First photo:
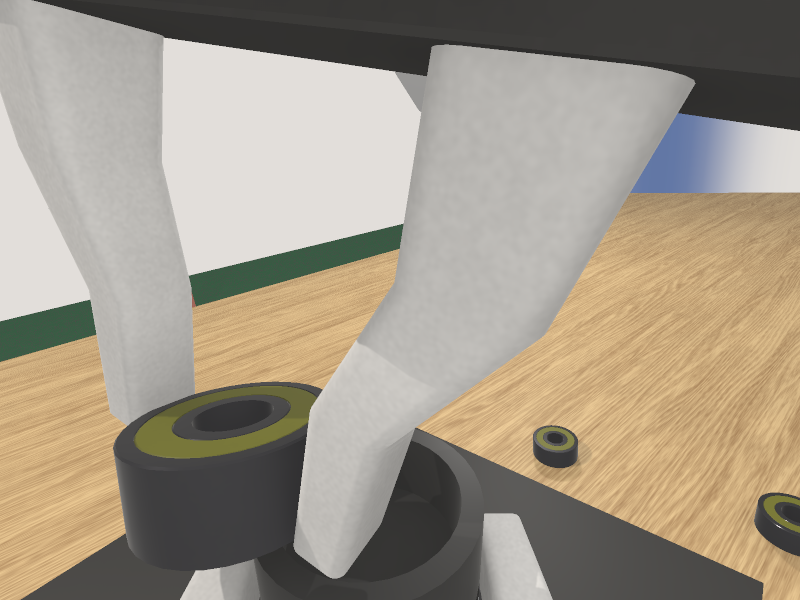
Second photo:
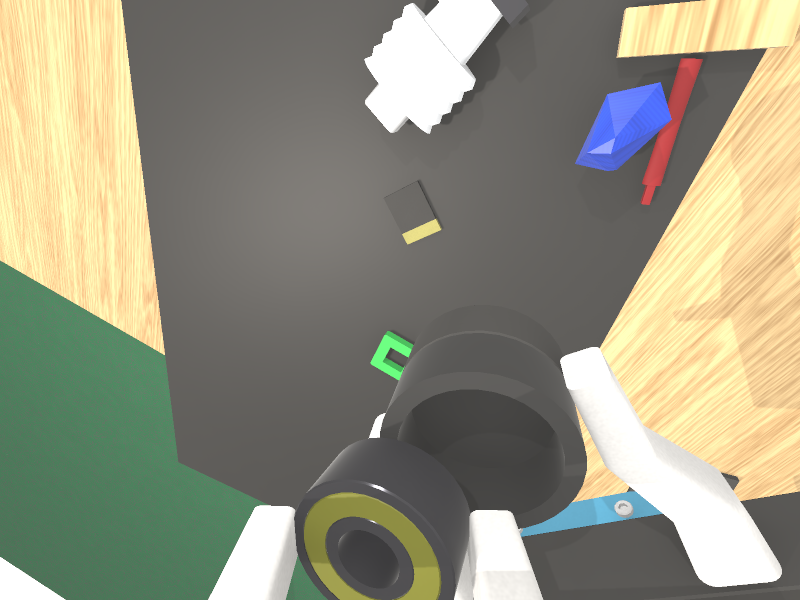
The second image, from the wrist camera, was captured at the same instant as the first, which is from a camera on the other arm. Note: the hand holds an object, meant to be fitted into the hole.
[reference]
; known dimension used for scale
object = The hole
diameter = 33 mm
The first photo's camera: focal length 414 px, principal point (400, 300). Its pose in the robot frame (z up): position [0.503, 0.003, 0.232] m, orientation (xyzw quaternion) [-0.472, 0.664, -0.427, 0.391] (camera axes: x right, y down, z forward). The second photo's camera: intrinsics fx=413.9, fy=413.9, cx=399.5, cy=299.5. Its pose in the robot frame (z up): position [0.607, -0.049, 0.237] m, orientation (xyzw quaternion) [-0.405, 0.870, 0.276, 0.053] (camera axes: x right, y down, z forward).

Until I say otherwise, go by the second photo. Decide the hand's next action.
Tilt the object's tail end 8.3° right and 8.2° to the far side, pivoting on its leading end. Move the object 14.4 mm right and 15.2 mm to the near side. Then push it straight in.

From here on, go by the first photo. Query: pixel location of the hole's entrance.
(368, 493)

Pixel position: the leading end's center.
(242, 494)

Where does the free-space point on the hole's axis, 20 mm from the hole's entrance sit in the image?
(363, 396)

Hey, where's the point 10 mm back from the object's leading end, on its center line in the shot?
(236, 437)

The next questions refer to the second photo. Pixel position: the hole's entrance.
(477, 458)

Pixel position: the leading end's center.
(395, 506)

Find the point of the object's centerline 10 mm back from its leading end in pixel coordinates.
(376, 542)

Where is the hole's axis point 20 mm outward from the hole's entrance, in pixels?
(468, 551)

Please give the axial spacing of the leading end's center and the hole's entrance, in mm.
4.0

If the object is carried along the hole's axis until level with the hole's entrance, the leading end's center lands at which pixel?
(399, 491)

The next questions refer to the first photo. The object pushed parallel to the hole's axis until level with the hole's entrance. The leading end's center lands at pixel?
(246, 512)
